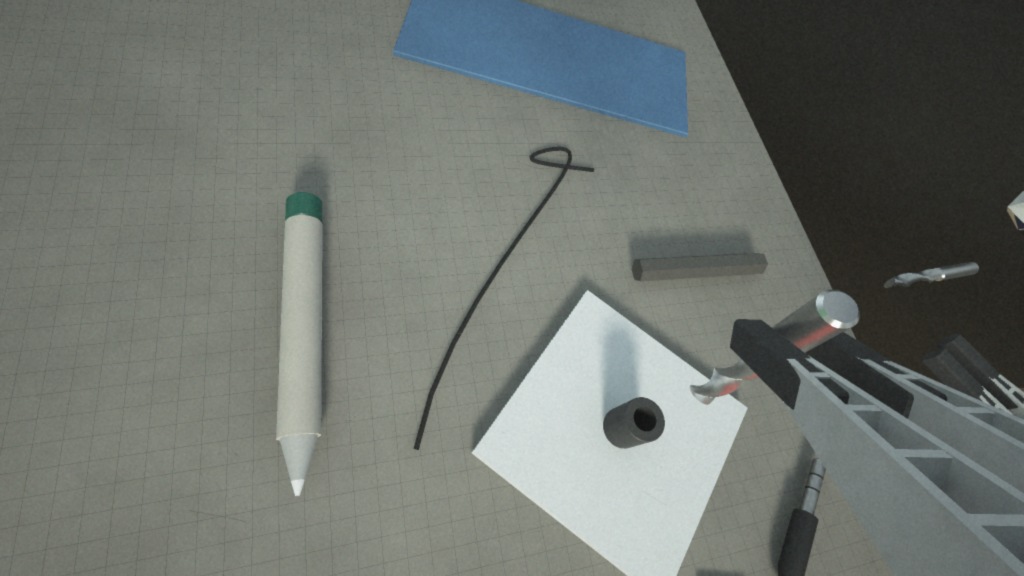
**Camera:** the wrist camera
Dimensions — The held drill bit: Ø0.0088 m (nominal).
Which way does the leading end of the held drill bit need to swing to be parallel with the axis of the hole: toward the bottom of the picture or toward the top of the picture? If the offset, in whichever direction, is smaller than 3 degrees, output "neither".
up
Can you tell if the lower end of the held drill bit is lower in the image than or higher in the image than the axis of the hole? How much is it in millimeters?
1.2 mm higher
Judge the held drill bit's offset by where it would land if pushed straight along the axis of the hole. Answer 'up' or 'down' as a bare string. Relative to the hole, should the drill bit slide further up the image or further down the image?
down
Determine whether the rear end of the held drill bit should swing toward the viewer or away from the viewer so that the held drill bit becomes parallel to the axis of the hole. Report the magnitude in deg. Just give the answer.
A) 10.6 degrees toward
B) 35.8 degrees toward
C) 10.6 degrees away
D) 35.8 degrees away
C
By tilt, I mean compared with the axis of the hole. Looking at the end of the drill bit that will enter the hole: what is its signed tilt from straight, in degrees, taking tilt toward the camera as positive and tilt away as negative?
-10.6°
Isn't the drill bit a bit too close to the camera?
Yes
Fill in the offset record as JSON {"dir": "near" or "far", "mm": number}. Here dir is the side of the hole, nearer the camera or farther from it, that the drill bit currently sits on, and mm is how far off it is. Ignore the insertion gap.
{"dir": "near", "mm": 0.7}
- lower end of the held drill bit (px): [699, 394]
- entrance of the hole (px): [645, 419]
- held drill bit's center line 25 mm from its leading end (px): [729, 375]
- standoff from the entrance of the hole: 44.1 mm
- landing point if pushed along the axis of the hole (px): [642, 416]
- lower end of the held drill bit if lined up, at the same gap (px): [702, 397]
